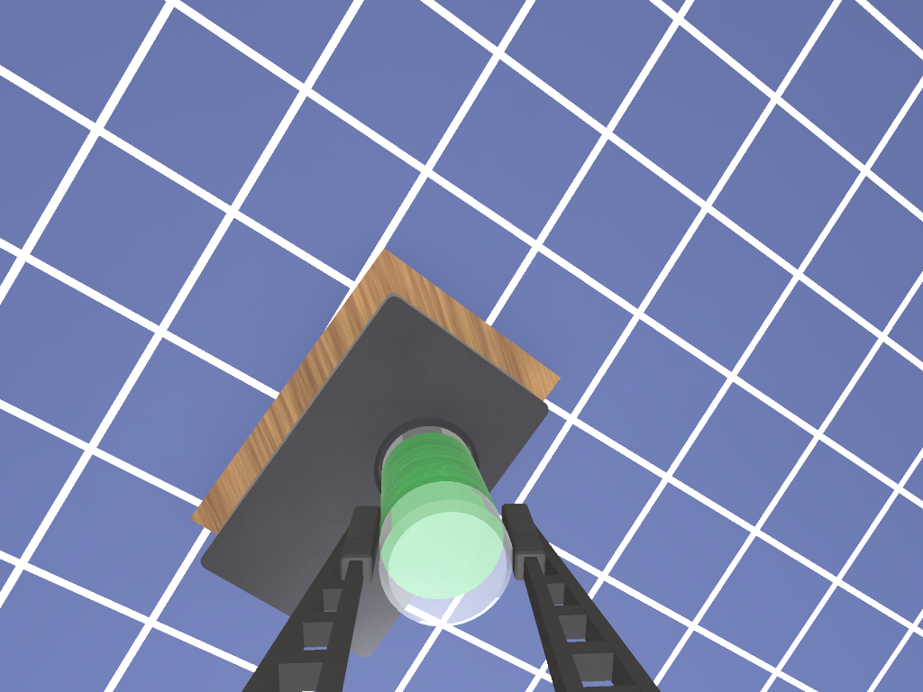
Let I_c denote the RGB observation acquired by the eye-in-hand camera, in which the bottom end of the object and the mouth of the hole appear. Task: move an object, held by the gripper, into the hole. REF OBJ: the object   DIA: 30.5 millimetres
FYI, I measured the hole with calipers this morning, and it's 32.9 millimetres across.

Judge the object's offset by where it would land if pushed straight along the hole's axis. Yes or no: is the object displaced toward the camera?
Yes
